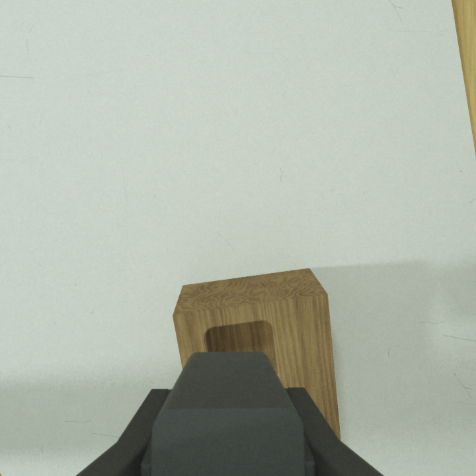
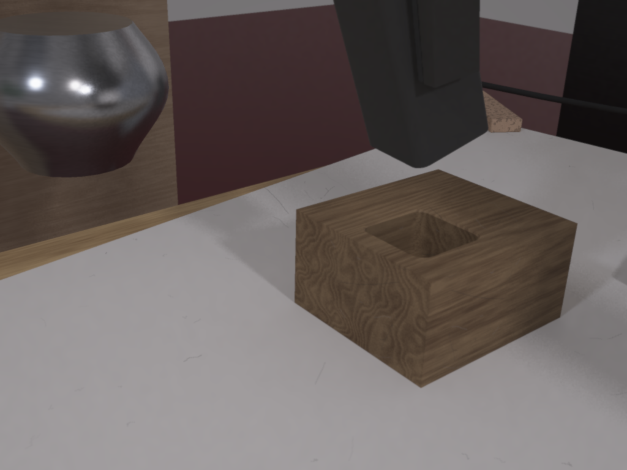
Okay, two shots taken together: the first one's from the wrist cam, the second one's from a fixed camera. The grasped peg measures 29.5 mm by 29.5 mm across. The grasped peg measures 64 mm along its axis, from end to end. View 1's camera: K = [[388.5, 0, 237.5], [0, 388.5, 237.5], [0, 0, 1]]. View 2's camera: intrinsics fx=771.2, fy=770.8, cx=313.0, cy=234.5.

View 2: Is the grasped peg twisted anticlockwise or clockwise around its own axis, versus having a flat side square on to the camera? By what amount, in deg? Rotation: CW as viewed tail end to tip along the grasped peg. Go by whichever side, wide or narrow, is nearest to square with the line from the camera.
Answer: 33° anticlockwise
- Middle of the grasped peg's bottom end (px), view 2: [427, 135]
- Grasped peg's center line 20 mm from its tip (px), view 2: [416, 79]
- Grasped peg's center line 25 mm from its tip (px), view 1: [228, 418]
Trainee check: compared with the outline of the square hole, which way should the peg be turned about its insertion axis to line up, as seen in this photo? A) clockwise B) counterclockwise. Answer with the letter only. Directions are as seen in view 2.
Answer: B
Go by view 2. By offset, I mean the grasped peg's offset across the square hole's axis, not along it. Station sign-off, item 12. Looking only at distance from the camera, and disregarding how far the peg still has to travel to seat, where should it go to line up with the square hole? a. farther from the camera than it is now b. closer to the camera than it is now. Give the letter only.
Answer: a
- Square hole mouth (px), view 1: [242, 355]
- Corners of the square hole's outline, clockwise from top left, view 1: [203, 329], [271, 320], [279, 380], [213, 389]
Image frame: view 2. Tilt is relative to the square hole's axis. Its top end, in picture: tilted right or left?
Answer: left
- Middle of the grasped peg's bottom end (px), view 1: [228, 394]
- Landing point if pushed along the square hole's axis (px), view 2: [418, 242]
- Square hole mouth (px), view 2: [421, 231]
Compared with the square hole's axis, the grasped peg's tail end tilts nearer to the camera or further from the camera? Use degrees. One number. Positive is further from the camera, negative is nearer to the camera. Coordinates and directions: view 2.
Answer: -13
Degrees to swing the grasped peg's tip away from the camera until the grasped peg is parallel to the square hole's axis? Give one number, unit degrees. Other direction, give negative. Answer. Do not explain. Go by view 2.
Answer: -13
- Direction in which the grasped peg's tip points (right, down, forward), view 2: [0.26, 0.79, 0.55]
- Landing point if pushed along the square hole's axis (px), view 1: [228, 343]
